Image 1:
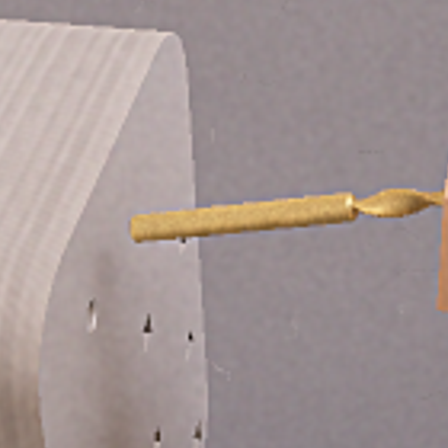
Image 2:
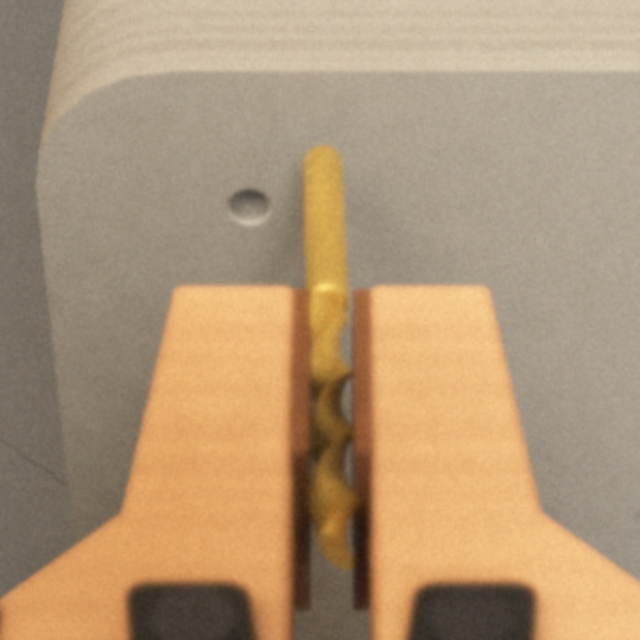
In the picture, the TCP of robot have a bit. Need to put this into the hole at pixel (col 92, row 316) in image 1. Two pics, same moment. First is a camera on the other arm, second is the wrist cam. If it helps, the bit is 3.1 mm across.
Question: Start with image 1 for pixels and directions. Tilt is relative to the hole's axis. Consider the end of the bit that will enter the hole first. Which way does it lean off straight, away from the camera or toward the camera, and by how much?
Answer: Away from the camera, 9°
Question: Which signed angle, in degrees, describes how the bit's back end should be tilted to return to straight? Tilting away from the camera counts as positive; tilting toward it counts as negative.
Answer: +9°
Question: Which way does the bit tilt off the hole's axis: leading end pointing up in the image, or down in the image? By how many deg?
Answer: Down, 11°
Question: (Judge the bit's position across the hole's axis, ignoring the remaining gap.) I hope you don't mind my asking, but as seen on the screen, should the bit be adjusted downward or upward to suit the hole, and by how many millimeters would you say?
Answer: Downward, 10 mm
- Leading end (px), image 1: (133, 229)
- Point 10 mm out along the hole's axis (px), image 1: (177, 327)
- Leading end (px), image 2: (323, 161)
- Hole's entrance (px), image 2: (249, 207)
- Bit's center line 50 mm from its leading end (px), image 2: (334, 493)
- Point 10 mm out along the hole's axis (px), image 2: (245, 284)
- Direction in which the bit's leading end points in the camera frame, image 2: [-0.02, -0.41, 0.91]
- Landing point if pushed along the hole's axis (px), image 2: (323, 133)
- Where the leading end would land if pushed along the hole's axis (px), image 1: (101, 225)
